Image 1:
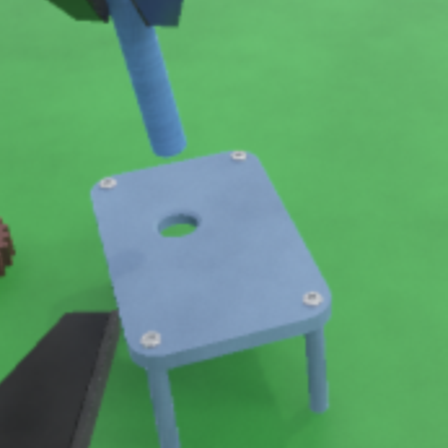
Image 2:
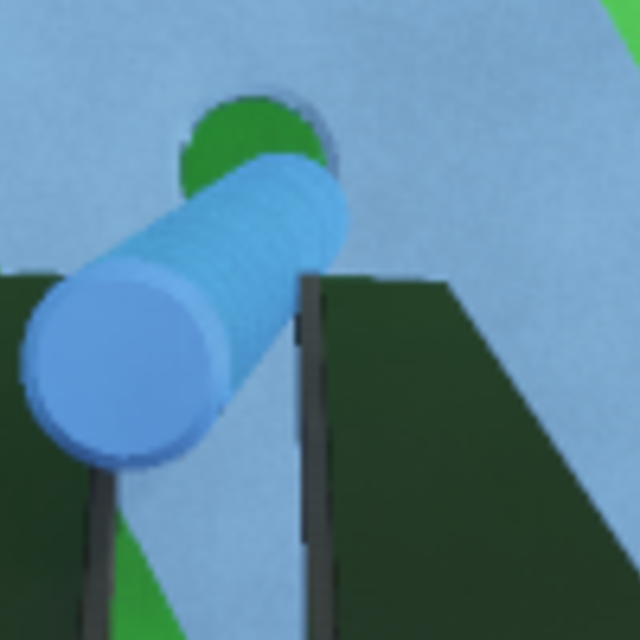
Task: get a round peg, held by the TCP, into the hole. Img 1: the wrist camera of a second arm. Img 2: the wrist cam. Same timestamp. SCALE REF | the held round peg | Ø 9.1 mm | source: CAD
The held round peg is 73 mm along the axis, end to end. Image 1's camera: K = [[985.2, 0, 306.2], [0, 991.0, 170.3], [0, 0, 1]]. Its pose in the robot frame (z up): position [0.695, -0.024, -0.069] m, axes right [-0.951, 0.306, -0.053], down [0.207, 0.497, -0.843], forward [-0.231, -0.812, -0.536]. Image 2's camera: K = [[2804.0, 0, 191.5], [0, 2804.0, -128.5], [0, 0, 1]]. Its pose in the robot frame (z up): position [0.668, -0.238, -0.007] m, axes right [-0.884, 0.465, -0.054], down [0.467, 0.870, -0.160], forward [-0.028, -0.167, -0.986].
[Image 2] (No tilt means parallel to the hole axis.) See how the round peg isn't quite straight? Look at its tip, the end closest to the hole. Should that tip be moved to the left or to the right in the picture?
Left

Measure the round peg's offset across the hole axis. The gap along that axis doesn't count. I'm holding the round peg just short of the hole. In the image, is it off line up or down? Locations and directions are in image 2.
down

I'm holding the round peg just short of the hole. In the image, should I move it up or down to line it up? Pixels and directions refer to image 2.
up

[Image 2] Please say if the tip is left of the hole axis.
No

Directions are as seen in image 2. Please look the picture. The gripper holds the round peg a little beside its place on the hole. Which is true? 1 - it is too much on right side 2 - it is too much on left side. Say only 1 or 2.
1

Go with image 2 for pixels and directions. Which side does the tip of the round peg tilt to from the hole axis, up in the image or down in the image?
Up

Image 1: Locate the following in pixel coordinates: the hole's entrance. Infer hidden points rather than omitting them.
(177, 223)

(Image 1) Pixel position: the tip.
(169, 148)

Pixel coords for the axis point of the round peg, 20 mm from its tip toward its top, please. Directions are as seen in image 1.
(151, 85)

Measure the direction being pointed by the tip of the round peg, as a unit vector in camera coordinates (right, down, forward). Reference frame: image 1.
[0.15, 0.77, 0.62]

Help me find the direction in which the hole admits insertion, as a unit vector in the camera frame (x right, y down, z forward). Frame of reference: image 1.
[0.05, 0.84, 0.54]

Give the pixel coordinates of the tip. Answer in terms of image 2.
(282, 218)

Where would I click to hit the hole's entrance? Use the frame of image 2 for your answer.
(251, 168)

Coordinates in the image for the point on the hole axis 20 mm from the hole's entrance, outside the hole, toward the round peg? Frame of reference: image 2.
(242, 153)

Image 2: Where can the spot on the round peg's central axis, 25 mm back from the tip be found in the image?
(243, 255)

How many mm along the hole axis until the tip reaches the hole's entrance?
27.6 mm

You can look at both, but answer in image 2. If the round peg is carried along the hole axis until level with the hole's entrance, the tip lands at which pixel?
(290, 231)

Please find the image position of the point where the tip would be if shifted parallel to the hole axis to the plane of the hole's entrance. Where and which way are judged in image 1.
(182, 234)

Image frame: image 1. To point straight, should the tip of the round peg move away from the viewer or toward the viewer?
toward

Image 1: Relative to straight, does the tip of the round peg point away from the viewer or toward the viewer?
away
